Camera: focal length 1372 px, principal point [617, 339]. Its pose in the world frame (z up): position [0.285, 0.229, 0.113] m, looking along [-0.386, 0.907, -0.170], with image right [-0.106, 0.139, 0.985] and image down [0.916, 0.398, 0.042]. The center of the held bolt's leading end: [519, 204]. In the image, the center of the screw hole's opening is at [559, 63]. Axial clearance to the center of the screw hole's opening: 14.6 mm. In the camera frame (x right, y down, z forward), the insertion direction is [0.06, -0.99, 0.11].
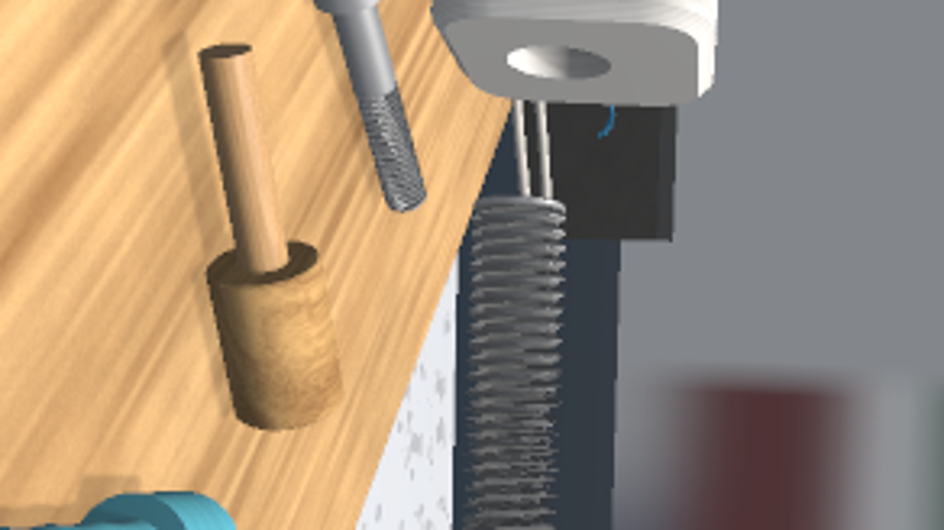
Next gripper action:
Swing the held bolt's rear end 2.1° left, pivoting on its tip. Move the held bolt 3.0 mm right and 1.9 mm toward the camera. Then slide it straight in.
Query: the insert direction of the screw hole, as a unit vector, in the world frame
[-0.96, -0.29, 0.00]
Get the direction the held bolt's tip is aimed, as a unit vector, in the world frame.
[-0.95, -0.31, -0.03]
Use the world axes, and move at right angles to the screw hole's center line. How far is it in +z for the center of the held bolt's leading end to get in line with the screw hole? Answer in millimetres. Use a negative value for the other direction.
3.4
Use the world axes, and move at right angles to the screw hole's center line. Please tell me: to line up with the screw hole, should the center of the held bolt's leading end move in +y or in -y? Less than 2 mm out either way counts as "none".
none
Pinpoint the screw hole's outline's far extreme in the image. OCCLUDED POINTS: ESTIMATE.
[557, 78]
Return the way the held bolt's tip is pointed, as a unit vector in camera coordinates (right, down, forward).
[0.03, -1.00, 0.10]
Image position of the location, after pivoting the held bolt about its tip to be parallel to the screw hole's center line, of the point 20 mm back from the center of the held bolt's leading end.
[505, 397]
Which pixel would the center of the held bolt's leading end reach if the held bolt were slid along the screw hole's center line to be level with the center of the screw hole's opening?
[529, 66]
